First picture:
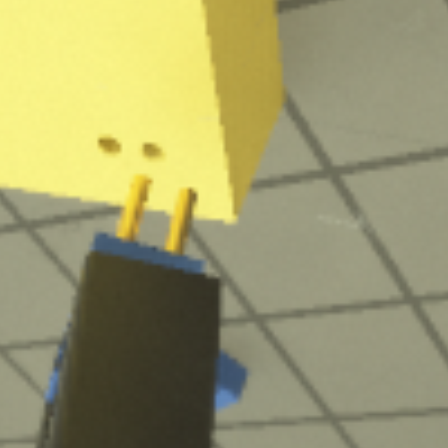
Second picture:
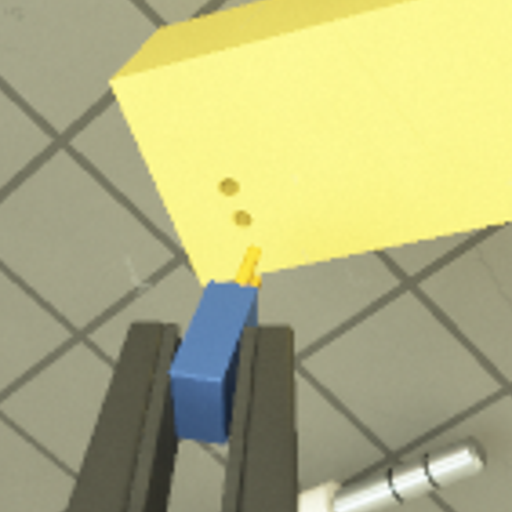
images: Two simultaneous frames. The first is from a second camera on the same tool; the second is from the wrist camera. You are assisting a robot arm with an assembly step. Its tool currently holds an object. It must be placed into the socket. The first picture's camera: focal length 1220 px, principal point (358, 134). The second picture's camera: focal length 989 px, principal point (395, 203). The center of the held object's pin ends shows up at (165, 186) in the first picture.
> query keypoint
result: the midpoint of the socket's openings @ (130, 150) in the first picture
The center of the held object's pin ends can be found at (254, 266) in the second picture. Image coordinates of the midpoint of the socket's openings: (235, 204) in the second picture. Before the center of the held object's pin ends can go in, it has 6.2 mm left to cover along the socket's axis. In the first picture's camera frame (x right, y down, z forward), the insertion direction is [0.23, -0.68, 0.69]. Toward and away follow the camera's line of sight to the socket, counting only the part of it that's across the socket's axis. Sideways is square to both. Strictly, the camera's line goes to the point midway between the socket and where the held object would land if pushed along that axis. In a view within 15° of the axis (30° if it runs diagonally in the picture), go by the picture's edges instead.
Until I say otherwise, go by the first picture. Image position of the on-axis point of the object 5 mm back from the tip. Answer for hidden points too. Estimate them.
(155, 224)
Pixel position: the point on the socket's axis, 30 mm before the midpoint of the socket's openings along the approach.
(18, 369)
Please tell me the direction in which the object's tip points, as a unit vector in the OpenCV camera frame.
[0.10, -0.75, 0.65]
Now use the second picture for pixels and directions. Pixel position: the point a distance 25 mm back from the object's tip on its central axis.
(199, 406)
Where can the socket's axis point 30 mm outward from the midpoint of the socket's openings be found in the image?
(169, 333)
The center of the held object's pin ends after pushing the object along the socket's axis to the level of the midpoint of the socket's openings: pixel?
(264, 242)
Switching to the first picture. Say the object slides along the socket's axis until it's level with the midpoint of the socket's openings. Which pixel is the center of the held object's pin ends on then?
(184, 146)
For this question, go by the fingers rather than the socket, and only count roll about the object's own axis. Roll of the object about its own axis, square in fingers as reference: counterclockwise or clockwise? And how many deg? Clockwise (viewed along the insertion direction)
0°
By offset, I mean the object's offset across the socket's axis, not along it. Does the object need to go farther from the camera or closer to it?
Farther from the camera, by 4.6 mm.
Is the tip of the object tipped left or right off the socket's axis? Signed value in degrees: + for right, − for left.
-8
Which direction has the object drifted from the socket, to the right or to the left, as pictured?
It has drifted to the right.
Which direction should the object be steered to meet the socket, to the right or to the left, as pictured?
It should be steered to the left.
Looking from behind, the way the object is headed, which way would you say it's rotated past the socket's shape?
Clockwise.
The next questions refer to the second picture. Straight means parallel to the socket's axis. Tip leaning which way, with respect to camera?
Toward the camera.
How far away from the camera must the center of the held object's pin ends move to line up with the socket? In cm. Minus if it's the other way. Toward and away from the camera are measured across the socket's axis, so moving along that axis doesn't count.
-0.37
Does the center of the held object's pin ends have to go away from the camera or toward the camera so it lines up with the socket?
toward
